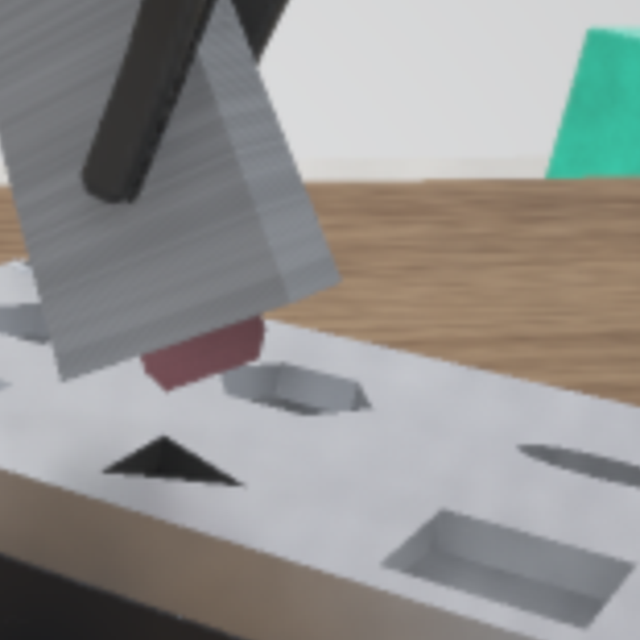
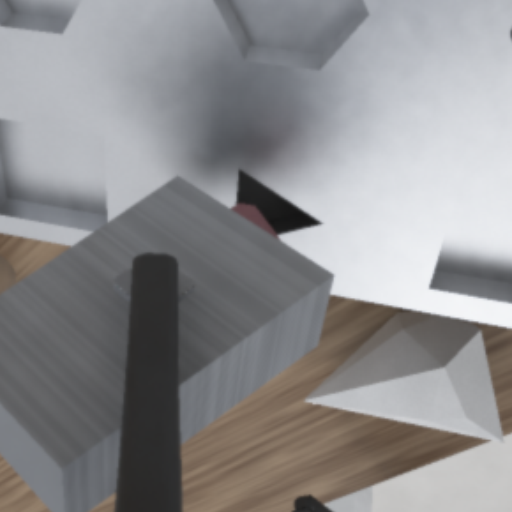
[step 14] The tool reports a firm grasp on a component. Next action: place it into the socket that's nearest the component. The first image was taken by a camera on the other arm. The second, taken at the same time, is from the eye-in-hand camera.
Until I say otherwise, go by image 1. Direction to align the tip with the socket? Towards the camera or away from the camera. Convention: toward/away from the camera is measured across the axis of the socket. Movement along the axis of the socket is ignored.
towards
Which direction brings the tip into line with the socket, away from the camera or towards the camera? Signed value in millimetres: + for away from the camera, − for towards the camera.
-3.1
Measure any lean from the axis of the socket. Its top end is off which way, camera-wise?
Away from the camera.
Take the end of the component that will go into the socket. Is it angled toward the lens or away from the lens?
Toward the lens
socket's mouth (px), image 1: (169, 464)
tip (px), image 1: (210, 375)
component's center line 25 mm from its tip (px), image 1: (156, 208)
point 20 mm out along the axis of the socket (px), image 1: (195, 331)
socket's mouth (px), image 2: (264, 213)
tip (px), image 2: (266, 242)
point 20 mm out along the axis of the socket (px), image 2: (249, 280)
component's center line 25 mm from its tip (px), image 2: (173, 307)
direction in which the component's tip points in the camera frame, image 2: [0.72, -0.39, 0.58]
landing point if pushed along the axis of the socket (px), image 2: (275, 200)
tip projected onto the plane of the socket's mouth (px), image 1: (193, 460)
